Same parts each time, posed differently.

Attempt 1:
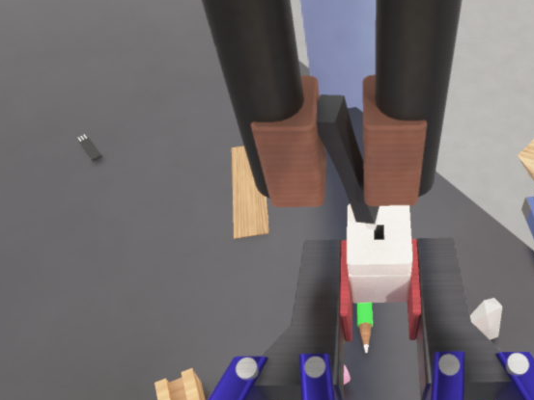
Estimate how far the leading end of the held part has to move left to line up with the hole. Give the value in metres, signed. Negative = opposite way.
-0.0014
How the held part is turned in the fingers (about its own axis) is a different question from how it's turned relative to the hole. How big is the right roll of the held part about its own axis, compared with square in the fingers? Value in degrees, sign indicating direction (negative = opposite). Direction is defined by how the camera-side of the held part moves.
-14.7
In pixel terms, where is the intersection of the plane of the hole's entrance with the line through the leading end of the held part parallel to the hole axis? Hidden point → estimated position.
(373, 237)
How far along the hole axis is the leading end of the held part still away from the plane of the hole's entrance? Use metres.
0.0072 m

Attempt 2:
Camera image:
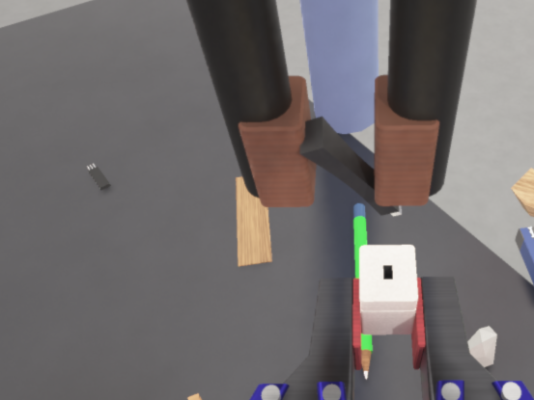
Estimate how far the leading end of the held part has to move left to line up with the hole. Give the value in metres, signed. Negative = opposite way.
0.0013
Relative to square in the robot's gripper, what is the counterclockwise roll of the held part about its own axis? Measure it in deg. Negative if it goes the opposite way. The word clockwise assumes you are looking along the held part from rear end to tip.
3.0
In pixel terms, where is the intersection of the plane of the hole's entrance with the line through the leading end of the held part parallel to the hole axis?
(393, 267)
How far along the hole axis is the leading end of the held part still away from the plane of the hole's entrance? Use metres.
0.0286 m

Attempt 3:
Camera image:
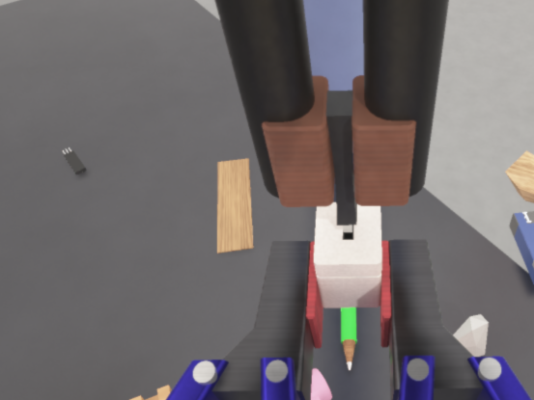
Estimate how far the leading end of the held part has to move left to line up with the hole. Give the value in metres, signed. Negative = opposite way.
0.0000
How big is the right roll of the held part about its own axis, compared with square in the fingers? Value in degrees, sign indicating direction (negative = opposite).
0.0
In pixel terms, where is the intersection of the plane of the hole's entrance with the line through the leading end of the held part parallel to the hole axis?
(348, 231)
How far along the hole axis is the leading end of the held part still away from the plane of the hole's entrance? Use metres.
0.0027 m

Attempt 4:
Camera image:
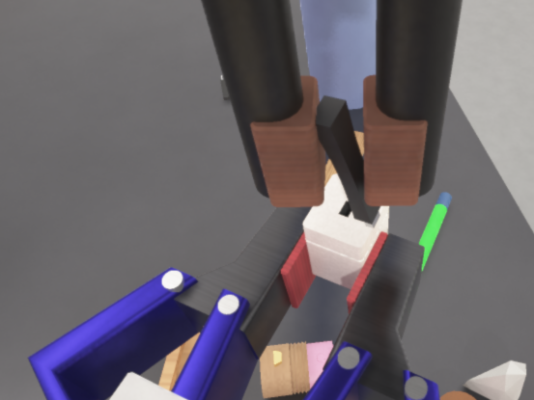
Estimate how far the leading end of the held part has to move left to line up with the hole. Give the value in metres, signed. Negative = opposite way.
0.0060
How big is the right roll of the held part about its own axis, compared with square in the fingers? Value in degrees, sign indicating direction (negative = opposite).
-26.1
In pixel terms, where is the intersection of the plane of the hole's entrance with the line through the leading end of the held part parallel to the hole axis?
(373, 224)
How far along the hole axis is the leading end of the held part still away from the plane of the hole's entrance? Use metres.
0.0015 m

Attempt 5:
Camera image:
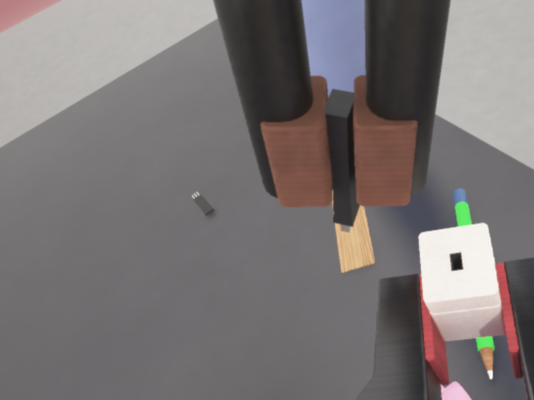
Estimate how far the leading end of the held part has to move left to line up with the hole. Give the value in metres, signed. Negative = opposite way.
-0.0184
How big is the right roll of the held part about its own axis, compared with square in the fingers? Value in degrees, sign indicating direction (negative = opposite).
-15.2
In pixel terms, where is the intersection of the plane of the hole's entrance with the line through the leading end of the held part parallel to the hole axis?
(353, 234)
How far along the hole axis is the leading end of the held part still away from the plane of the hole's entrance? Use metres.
0.0040 m

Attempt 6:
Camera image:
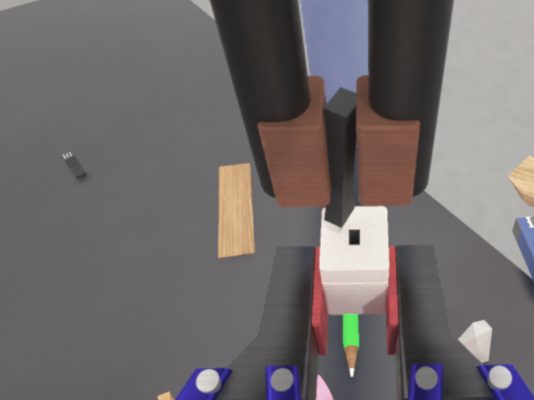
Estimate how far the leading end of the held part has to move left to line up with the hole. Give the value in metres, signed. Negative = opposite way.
-0.0033
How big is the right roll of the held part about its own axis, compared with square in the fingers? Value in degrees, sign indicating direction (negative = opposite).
-27.3
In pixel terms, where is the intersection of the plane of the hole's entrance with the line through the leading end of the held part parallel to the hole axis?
(339, 230)
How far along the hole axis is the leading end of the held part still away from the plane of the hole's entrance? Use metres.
0.0016 m

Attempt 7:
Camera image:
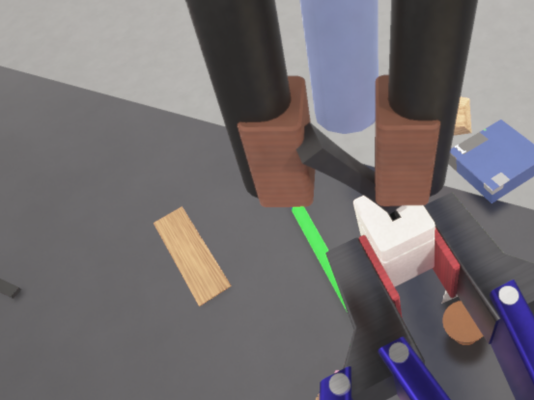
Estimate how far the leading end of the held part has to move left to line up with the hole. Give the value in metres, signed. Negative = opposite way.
0.0020
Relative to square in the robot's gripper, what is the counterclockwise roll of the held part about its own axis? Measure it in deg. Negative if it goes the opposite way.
26.2
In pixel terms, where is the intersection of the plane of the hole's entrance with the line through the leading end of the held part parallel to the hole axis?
(403, 229)
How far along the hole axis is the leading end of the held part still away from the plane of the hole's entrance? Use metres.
0.0118 m

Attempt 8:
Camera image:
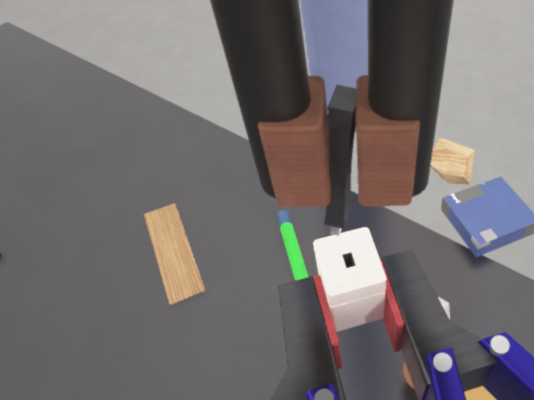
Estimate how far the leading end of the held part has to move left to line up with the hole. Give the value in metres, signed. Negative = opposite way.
-0.0023
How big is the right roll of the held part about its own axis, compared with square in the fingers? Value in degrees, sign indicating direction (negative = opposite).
-13.2
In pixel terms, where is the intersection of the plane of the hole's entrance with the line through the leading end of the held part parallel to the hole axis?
(340, 269)
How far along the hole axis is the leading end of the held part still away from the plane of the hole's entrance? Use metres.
0.0191 m
